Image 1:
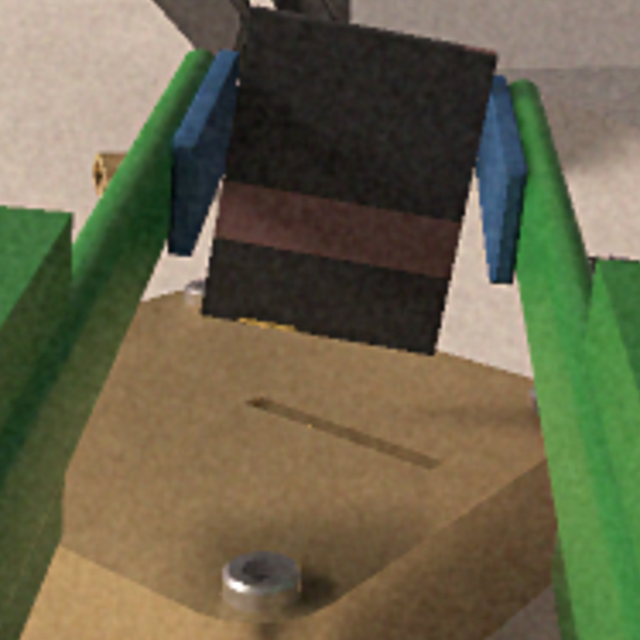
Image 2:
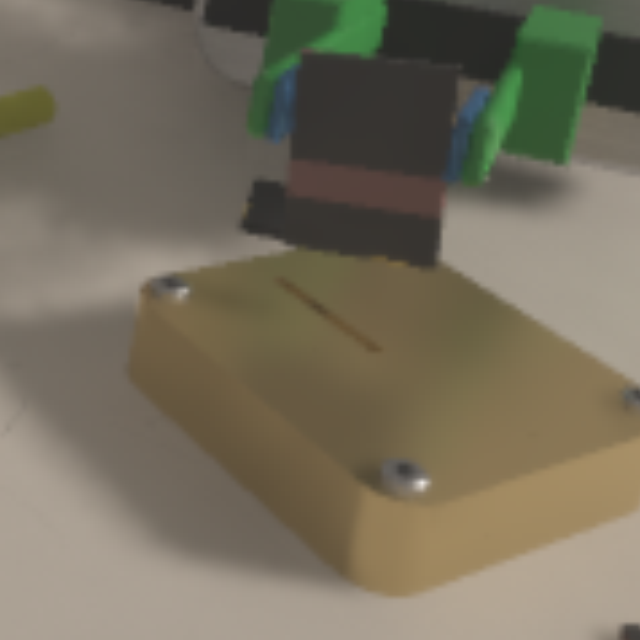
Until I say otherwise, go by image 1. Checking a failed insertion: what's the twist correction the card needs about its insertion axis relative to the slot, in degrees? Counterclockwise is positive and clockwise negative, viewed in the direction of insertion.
-35°
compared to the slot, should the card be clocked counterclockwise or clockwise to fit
clockwise
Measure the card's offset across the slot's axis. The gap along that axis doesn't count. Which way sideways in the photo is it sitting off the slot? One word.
left
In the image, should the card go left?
No
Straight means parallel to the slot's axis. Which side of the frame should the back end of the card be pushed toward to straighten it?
Left
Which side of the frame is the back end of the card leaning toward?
Right
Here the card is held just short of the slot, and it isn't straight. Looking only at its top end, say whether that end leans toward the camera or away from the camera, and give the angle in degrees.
Toward the camera, 5°
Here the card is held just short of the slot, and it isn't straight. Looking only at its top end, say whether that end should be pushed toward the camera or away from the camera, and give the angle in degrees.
Away from the camera, 5°
